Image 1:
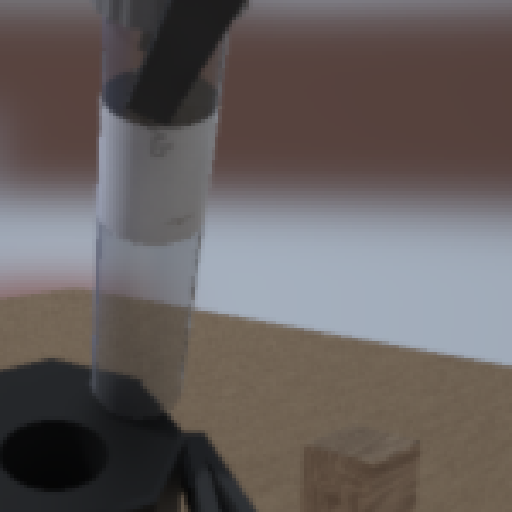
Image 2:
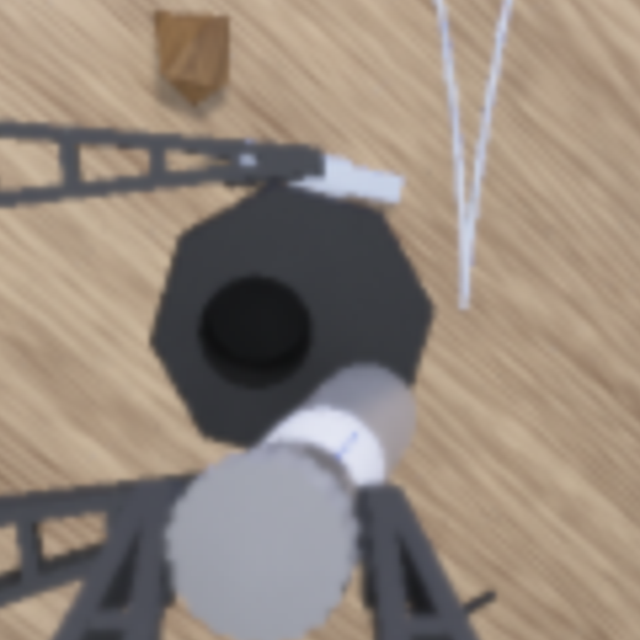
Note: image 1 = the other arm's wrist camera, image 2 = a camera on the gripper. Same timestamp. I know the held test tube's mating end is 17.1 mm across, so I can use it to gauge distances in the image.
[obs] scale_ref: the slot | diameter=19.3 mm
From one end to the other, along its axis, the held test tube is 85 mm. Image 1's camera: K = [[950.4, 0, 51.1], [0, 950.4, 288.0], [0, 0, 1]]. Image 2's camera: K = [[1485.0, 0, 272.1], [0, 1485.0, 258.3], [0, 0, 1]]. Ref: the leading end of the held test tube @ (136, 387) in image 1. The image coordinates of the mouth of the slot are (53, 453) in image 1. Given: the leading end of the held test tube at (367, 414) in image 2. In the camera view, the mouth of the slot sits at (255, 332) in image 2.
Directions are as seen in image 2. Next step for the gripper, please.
Tilt the held test tube's rear end 12° right, pivoting on its tip. Move the held test tube 19 mm left and 14 mm up in the image. Then slide it straight in.
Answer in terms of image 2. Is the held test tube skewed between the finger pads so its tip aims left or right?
Right
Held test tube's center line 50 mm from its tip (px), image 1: (154, 170)
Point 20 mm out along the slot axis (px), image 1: (53, 359)
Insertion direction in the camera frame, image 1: [0.00, 0.87, 0.50]
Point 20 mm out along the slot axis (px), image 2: (253, 346)
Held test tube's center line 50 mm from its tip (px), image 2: (313, 482)
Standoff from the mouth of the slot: 2 mm
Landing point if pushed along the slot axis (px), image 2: (366, 412)
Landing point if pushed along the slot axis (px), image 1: (135, 395)
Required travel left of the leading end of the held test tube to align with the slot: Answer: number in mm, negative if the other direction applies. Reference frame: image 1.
15
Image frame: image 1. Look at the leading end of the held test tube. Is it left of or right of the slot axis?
Right
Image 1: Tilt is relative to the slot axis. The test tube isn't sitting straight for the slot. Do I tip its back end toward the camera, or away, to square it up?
Away
